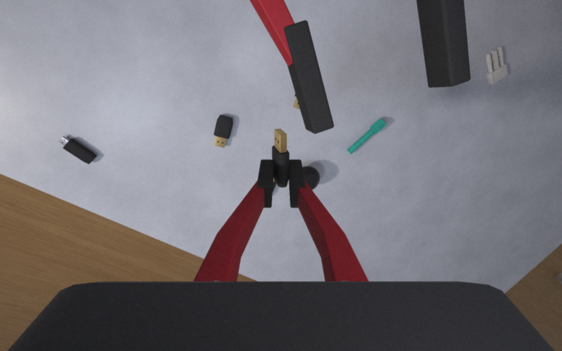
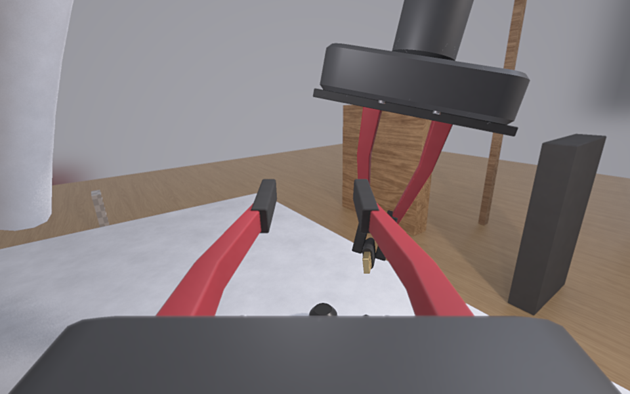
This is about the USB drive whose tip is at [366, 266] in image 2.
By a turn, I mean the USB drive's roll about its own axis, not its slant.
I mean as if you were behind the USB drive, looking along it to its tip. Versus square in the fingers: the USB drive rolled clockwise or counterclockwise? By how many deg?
Clockwise, 19°
